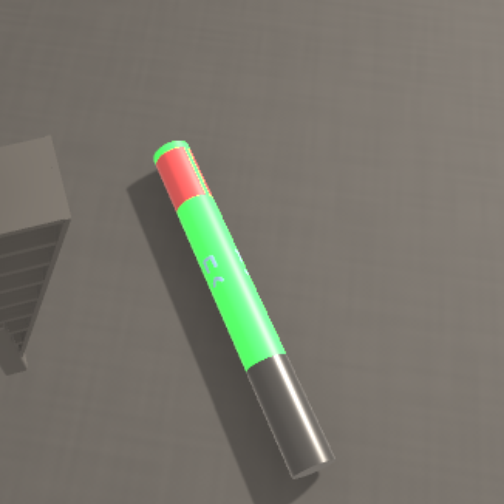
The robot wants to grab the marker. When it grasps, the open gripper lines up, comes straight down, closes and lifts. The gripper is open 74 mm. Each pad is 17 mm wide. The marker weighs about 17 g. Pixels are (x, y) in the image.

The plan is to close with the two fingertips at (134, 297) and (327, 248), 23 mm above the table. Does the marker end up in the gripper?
No.
